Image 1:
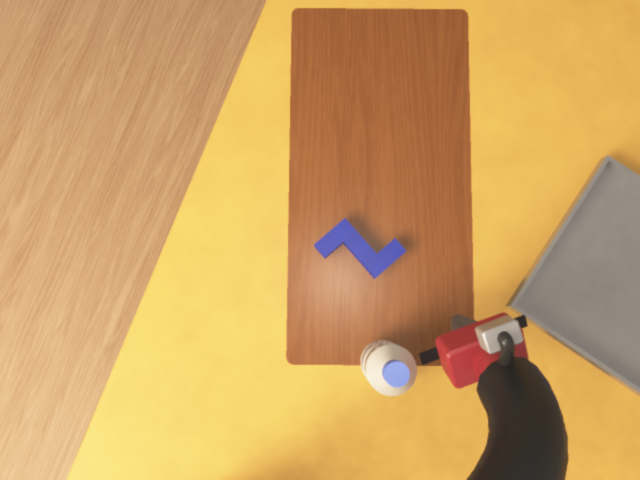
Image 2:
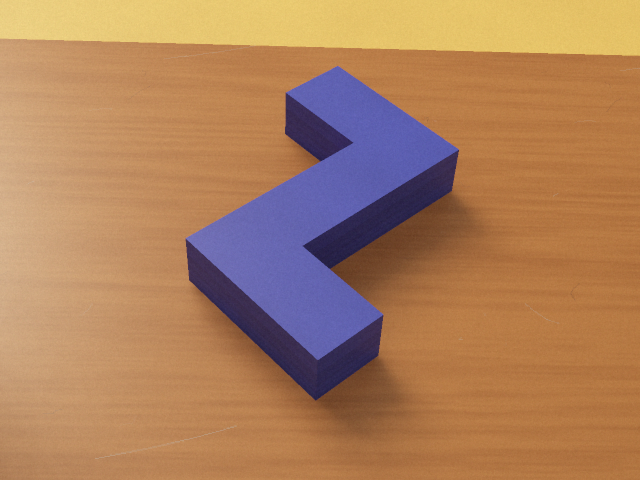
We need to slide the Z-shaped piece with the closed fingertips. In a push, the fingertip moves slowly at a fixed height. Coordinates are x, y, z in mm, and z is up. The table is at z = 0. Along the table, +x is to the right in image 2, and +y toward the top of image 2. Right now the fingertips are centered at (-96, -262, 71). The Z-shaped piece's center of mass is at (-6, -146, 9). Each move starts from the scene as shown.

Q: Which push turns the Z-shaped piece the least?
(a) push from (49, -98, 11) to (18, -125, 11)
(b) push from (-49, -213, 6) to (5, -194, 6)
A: (a)
